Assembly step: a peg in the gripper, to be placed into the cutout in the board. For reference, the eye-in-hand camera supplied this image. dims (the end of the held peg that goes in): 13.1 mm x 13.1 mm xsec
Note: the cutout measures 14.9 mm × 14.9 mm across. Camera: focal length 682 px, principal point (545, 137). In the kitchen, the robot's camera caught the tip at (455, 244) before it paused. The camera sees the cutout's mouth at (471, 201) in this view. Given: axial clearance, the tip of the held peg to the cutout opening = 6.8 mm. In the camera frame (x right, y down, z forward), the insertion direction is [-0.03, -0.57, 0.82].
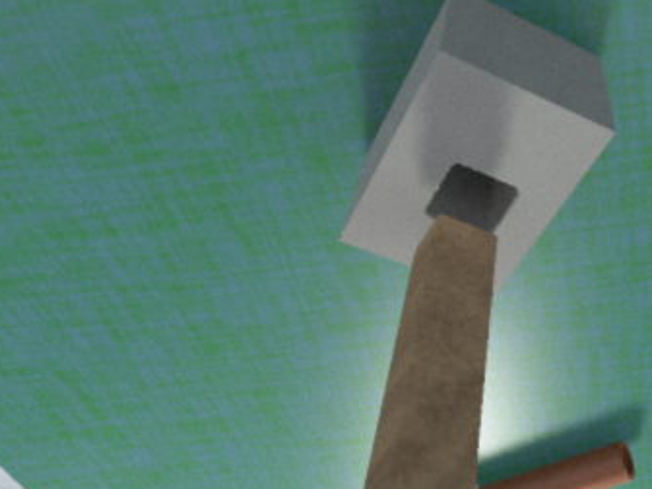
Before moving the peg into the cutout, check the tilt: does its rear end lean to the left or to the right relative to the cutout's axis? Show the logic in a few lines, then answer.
Tip at (455, 244)
30 mm back along its center line: (435, 377)
If it were straight, that would be at (441, 370)
The difference has a component of 5.1 px to the left
At about 6.06 px/mm, that's 5.1 / 6.06 = 0.8 mm
Its rear end leans asin(0.8 / 30) = 2° that way, so its tip points to the right
So: left
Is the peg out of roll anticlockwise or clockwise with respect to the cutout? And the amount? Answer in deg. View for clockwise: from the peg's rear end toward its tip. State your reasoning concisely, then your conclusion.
Across its tip, its midline runs from (425, 233) to (484, 255)
Matched to the cutout, that would run from (425, 233) to (484, 255)
So it's rolled about 0°
So: 0°
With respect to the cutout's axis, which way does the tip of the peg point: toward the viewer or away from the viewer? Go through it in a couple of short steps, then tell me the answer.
If it were straight, the peg would be seen about 44° from end-on
It's seen about 47° from end-on
Its rear end leans 47 - 44 = 3° away from the viewer, so its tip points toward the viewer
So: toward
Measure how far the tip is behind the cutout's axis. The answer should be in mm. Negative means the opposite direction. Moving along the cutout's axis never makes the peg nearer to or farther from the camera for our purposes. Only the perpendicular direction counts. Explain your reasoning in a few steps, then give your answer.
Tip at (455, 244), cutout at (471, 201)
Gap along the axis ≈ 6.8 mm
Pushed straight in, it lands at (458, 222)
Its miss has a component of 21.7 px away from the viewer
Scale that way ≈ 3.66 px/mm
Offset = 21.7 / 3.66 = 5.9 mm
So: 5.9
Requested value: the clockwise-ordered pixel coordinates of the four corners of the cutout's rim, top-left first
(454, 162), (520, 190), (487, 238), (423, 213)
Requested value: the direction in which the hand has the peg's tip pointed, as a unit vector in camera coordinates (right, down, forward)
[0.01, -0.61, 0.79]
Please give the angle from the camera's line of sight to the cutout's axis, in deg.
40°
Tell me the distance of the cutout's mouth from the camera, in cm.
14.2 cm
